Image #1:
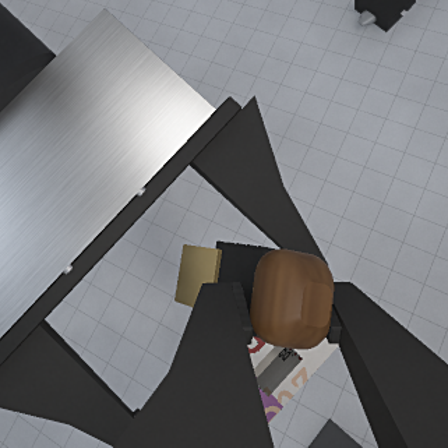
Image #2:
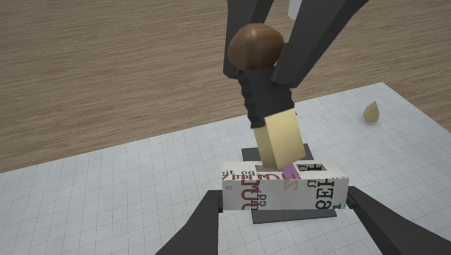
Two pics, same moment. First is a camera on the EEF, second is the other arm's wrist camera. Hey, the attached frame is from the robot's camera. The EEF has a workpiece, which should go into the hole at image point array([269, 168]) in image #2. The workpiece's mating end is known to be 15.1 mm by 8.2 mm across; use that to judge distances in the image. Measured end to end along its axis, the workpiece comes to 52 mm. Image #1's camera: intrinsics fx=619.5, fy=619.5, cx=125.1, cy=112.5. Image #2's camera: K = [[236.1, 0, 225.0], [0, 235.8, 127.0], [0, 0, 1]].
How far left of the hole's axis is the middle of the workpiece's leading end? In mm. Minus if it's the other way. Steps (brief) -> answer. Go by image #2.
Leading end at [284, 162], hole at [269, 168]
Gap along the axis ≈ 24.4 mm
Pushed straight in, it lands at [282, 215]
Its miss has a component of 14.4 px right
Scale that way ≈ 2.04 px/mm
Offset = 14.4 / 2.04 = 7.1 mm
Answer: -7.1

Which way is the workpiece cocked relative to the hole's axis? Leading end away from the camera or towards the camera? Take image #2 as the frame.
towards

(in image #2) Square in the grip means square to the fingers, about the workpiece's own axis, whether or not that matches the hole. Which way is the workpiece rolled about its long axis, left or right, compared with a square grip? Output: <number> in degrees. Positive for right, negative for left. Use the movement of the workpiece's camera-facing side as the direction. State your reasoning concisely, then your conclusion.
Across its leading end, its midline runs from [271, 169] to [297, 156]
Square in the fingers, that would run from [274, 169] to [294, 156]
So it's rolled about 11° left
Answer: -11

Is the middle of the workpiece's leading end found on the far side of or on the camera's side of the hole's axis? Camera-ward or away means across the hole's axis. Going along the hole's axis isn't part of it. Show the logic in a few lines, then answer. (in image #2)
Image #2: leading end at [284, 162], hole at [269, 168]
Image #1: leading end at [191, 274], hole at [275, 367]
Let g be the gap along the axis, d the offset away from image #2's camera, and s the offset to the right in image #2
s ≈ 7.1 mm
In image #2 it looks 2.5 mm out along the axis: 0.89 g + 0.45 d - 0.01 s = 2.5
In image #1 it looks -30.7 mm out along the axis: 0.37 g + 0.91 d - 0.19 s = -30.7
Solving: g = 24.2 mm, d = -42.1 mm
Answer: camera's side

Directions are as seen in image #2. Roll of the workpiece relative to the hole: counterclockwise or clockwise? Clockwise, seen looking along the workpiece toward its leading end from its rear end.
counterclockwise
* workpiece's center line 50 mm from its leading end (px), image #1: [308, 302]
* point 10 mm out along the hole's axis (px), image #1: [285, 377]
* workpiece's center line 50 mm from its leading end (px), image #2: [252, 33]
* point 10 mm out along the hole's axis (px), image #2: [269, 152]
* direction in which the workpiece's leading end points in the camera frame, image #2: [0.26, 0.96, 0.08]
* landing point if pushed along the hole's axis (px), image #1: [179, 263]

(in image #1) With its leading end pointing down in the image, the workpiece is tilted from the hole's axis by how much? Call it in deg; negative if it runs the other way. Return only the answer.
+1
